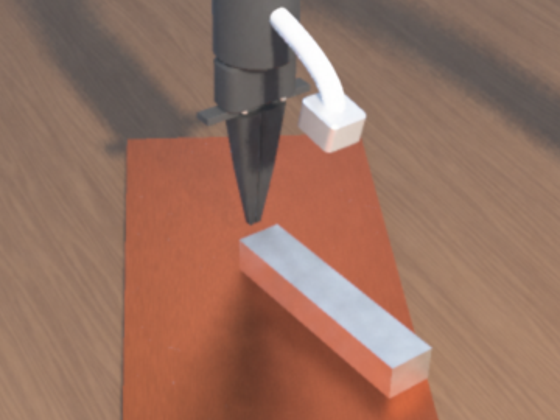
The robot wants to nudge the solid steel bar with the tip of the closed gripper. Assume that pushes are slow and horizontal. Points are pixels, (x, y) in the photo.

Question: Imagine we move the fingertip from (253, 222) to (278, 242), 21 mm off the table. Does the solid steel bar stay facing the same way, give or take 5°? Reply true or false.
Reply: true
